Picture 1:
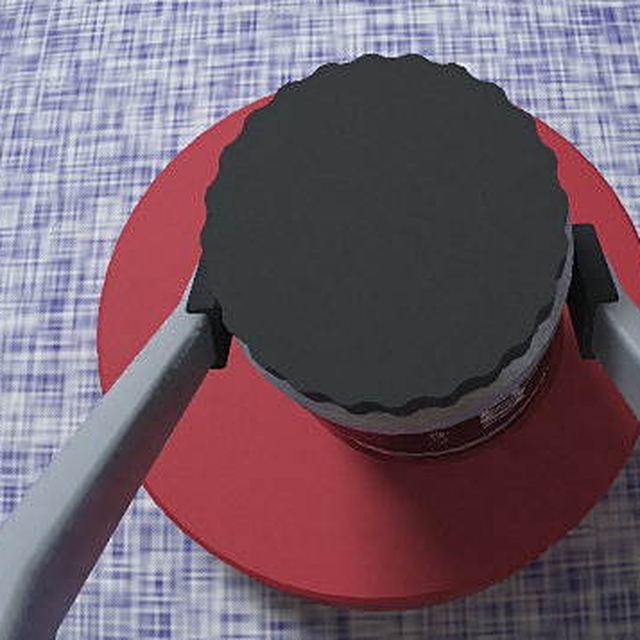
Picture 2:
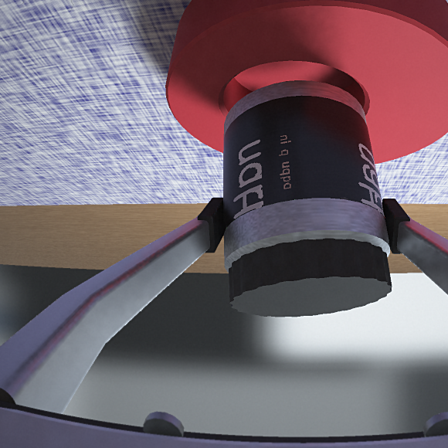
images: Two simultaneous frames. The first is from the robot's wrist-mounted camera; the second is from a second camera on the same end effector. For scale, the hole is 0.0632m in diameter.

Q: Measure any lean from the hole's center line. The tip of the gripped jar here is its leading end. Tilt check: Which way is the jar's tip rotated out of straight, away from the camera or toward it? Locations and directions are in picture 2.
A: The tip is rotated 8° away from the camera.

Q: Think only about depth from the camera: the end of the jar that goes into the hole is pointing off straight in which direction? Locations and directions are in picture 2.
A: Away from the camera

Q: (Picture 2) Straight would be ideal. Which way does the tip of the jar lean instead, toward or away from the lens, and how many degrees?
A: Away from the lens, 8°

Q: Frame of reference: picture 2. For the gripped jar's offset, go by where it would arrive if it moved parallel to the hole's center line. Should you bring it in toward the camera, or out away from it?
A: Out away from it

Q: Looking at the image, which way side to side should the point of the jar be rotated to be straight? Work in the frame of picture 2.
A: Right

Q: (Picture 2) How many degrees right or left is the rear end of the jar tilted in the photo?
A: 5° right.

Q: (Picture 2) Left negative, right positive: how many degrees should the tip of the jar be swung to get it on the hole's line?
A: 5°
